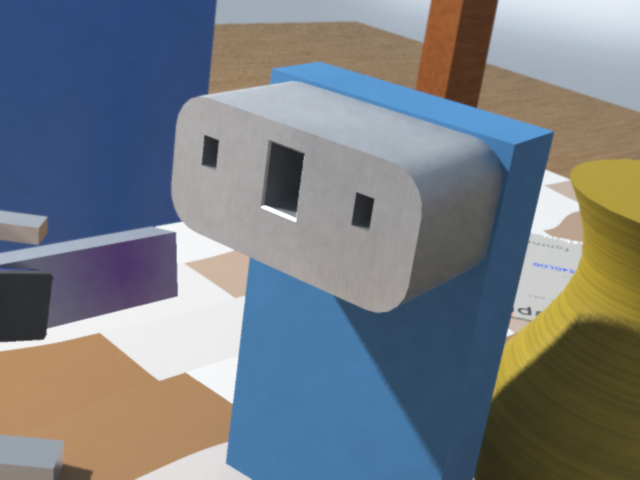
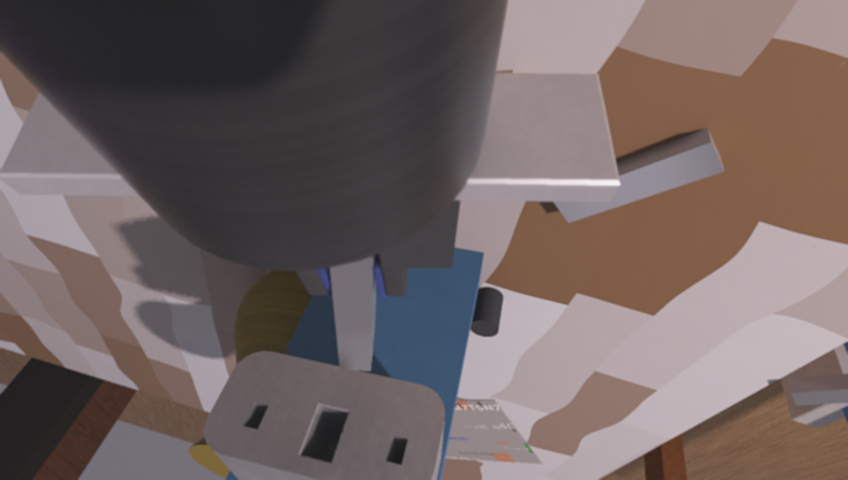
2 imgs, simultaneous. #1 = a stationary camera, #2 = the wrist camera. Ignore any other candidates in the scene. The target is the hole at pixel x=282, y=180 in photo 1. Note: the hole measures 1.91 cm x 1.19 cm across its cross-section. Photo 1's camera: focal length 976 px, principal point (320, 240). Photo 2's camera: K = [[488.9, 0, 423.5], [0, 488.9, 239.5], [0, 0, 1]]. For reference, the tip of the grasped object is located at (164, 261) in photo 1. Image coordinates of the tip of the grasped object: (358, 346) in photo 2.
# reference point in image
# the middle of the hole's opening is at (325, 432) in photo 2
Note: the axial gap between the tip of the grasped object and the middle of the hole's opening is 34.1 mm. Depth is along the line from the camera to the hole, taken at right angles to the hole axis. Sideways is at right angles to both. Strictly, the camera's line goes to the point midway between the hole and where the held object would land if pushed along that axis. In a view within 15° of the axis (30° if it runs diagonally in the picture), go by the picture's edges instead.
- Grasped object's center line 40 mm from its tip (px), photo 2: (356, 282)
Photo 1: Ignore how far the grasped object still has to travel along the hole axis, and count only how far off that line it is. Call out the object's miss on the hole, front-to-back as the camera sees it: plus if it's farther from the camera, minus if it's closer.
+18.5 mm
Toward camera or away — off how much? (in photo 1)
18.5 mm away from the camera.
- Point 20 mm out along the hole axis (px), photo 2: (316, 410)
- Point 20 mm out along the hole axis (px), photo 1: (234, 194)
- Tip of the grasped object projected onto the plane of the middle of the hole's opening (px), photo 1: (248, 233)
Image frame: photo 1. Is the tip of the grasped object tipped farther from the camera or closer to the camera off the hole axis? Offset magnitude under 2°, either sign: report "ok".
Closer
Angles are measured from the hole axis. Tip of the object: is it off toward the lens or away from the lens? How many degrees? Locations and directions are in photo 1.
Toward the lens, 3°
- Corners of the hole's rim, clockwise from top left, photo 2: (319, 404), (348, 411), (331, 462), (300, 454)
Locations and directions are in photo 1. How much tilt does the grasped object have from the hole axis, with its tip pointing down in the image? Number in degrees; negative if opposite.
5
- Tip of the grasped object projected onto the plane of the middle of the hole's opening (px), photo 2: (365, 390)
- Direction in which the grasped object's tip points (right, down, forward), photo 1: [0.67, -0.15, 0.72]
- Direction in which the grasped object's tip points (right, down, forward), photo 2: [-0.09, 0.62, 0.78]
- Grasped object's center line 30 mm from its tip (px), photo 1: (68, 281)
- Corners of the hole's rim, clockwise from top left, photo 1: (270, 142), (303, 154), (294, 218), (262, 205)
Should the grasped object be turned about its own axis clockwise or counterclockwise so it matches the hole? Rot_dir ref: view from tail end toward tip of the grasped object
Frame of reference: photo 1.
Clockwise
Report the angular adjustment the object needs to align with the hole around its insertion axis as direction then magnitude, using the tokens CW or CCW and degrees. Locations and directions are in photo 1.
CW 12
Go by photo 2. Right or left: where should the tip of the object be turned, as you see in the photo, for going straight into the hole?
right
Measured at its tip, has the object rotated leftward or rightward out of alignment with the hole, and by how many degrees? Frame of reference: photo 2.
Leftward, 3°
